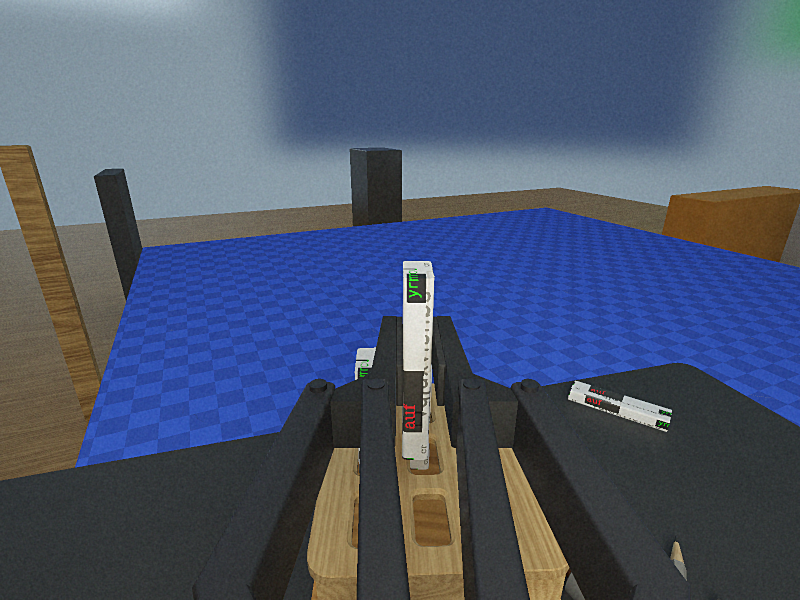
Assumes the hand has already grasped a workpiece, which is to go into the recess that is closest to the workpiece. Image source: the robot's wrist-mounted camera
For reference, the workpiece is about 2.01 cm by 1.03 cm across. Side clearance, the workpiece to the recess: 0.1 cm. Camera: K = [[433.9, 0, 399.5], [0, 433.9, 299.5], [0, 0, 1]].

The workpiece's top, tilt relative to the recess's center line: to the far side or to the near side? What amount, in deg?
1 degree to the far side
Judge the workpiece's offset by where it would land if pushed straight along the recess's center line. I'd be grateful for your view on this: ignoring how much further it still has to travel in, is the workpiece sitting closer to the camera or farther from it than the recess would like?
closer
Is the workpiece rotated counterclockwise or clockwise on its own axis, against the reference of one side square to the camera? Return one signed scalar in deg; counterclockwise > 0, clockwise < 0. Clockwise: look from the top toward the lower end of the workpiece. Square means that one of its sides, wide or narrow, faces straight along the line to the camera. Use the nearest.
+3
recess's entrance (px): x=423, y=452
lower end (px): x=414, y=442
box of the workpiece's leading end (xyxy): [401, 427, 428, 459]
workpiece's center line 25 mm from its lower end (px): x=415, y=391
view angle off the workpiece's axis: 50 degrees
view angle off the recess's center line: 48 degrees
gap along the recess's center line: 7.2 mm
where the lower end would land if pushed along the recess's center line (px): x=414, y=456
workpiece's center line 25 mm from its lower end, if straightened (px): x=415, y=391
